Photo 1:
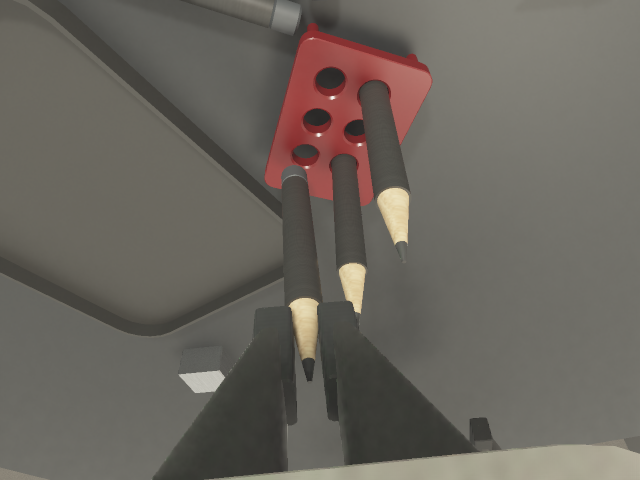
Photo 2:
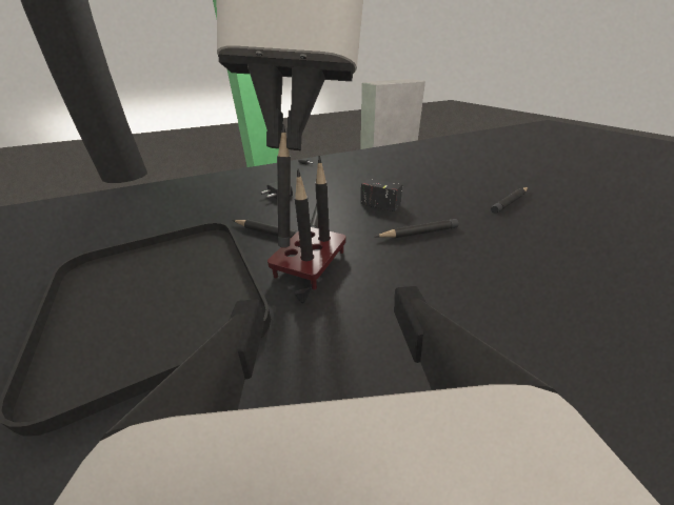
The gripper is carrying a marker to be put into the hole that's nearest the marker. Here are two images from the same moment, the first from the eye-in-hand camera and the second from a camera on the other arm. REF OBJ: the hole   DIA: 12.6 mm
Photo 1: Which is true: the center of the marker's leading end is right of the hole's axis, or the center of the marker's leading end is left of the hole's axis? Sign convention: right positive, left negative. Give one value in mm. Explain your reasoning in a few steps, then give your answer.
Leading end at (294, 175), hole at (305, 156)
Gap along the axis ≈ 10.3 mm
Pushed straight in, it lands at (294, 161)
Its miss has a component of 10.6 px left
Scale that way ≈ 2.12 px/mm
Offset = 10.6 / 2.12 = 5.0 mm
So: -5.0
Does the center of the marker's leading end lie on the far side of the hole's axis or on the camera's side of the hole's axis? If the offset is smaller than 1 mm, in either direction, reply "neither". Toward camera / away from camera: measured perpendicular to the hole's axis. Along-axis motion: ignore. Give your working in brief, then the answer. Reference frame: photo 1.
Photo 1: leading end at (294, 175), hole at (305, 156)
Photo 2: leading end at (284, 245), hole at (291, 252)
Let g be the gap along the axis, d the offset away from photo 1's camera, and s the offset to the right in photo 1
s ≈ -5.0 mm
In photo 1 it looks 8.8 mm out along the axis: 0.6 g + 0.8 d + 0.02 s = 8.8
In photo 2 it looks 7.9 mm out along the axis: 0.83 g - 0.52 d - 0.22 s = 7.9
Solving: g = 10.3 mm, d = 3.4 mm
So: far side
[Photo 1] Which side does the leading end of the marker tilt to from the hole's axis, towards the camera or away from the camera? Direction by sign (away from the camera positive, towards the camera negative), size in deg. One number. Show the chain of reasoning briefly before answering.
If it were straight, the marker would be seen about 39° from end-on
It's seen about 28° from end-on
Its tail end leans 39 - 28 = 11° towards the camera, so its leading end points away from the camera
So: +11
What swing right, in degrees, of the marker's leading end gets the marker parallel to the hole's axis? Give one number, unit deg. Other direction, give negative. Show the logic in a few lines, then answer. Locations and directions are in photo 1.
Leading end at (294, 175)
50 mm back along its center line: (298, 239)
If it were straight, that would be at (290, 259)
The difference has a component of 8.1 px right
At about 2.67 px/mm, that's 8.1 / 2.67 = 3.0 mm
Its tail end leans asin(3.0 / 50) = 3° that way, so its leading end points left
So: +3
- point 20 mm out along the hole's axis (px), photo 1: (305, 184)
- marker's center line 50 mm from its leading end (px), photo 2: (283, 196)
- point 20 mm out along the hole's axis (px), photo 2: (288, 236)
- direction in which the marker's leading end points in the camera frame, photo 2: [-0.07, 0.91, 0.41]
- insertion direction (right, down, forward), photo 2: [0.02, 0.82, 0.57]
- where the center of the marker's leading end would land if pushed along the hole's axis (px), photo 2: (285, 254)
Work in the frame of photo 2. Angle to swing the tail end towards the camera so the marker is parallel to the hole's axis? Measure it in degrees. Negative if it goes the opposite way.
+9
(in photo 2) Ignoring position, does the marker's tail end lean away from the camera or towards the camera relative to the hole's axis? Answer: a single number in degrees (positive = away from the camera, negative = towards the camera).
+9
